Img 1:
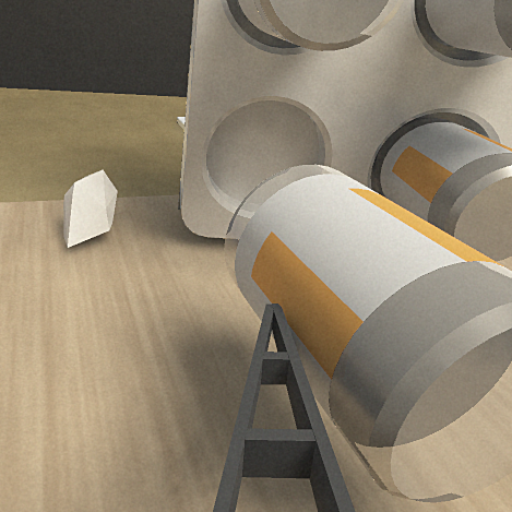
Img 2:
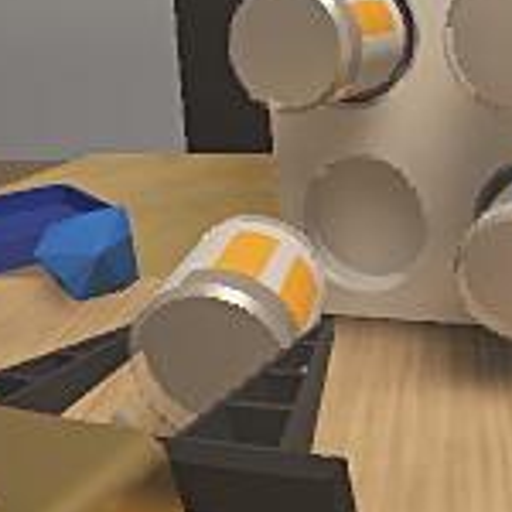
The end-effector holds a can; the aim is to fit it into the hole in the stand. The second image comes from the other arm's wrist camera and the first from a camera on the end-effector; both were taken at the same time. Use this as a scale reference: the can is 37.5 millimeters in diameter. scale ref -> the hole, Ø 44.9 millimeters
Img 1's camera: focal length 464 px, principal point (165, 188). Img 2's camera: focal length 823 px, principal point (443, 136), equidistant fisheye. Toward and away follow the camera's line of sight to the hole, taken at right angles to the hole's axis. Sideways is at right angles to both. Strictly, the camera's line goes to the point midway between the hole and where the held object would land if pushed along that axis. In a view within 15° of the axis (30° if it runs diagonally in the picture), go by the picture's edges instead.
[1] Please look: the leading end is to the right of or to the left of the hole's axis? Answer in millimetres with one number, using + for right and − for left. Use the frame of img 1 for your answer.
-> -3
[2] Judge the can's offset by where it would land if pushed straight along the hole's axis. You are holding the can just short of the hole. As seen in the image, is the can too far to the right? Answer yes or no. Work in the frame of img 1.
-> No
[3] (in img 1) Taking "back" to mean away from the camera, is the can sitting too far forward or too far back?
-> too far forward
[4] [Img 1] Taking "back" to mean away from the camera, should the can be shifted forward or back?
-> back
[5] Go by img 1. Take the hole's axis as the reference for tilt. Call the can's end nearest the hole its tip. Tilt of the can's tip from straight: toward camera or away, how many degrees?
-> Toward, 9°
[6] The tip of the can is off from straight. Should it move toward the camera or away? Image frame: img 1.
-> away
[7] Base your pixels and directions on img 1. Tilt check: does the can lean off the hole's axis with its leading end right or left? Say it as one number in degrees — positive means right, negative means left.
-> -15
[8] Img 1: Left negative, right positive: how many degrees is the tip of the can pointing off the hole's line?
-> -15°
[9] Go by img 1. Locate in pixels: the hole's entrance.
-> (266, 161)
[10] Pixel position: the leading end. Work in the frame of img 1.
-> (291, 233)
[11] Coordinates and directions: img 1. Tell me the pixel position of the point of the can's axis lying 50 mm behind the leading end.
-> (456, 384)
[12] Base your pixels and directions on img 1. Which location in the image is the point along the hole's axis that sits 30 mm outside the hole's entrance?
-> (282, 191)
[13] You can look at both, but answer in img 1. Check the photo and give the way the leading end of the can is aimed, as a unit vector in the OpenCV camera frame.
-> [-0.26, -0.38, 0.89]
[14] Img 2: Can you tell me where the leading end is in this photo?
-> (259, 279)
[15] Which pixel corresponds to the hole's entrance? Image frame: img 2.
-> (359, 224)
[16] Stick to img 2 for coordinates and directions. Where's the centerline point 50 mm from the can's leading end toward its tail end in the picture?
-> (216, 357)
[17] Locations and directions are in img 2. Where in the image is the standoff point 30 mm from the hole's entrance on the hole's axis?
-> (324, 251)
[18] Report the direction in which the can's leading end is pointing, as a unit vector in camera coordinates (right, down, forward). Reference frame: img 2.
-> [-0.02, -0.17, 0.98]
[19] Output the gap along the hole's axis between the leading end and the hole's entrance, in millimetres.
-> 63 mm
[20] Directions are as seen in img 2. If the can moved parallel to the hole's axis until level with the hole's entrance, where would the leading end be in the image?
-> (346, 217)
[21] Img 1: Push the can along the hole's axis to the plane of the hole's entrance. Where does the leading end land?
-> (254, 154)
